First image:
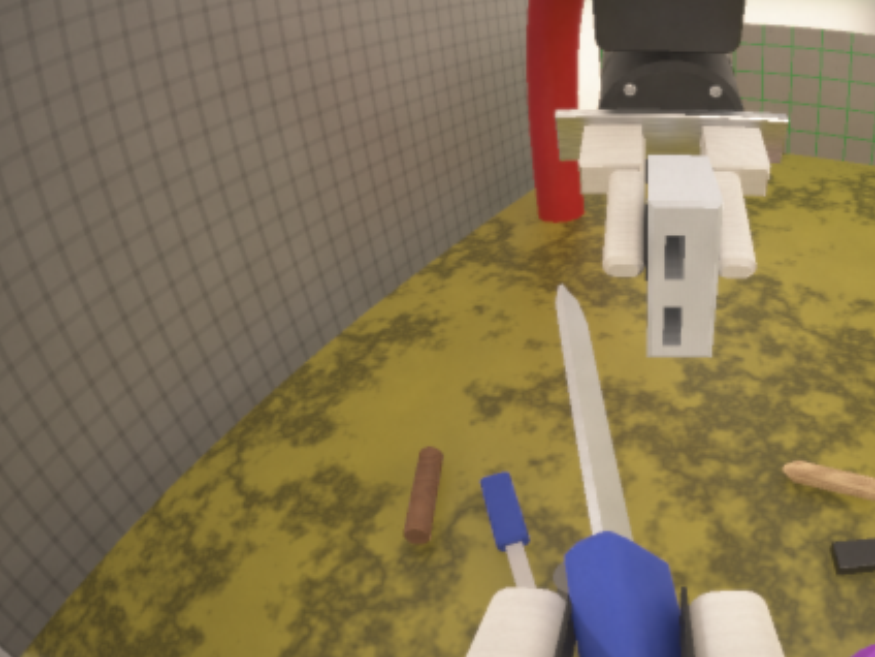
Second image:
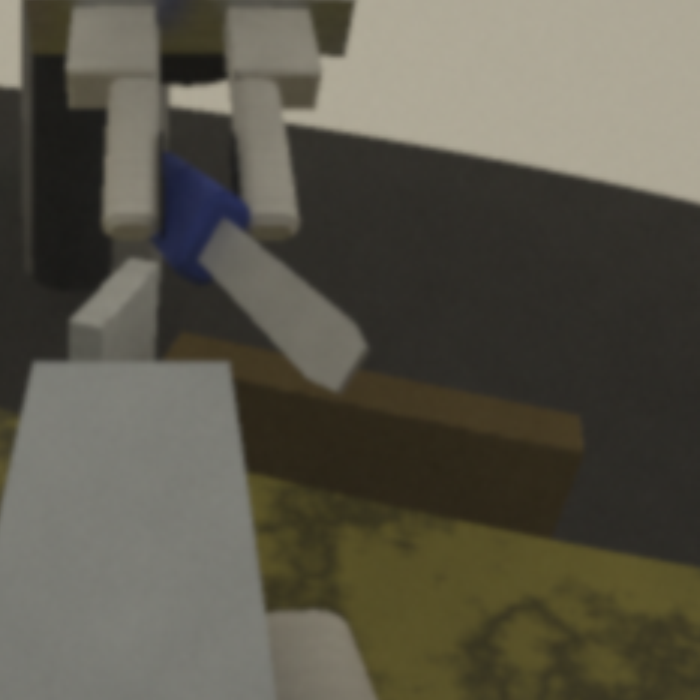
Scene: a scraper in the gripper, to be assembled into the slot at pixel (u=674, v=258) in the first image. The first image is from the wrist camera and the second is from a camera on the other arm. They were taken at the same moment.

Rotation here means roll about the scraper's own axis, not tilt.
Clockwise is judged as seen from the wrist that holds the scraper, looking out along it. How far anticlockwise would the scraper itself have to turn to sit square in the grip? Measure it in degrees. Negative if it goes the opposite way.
-31
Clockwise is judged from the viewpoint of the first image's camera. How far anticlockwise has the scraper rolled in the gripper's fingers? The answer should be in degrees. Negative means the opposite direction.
31
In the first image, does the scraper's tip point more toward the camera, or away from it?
away
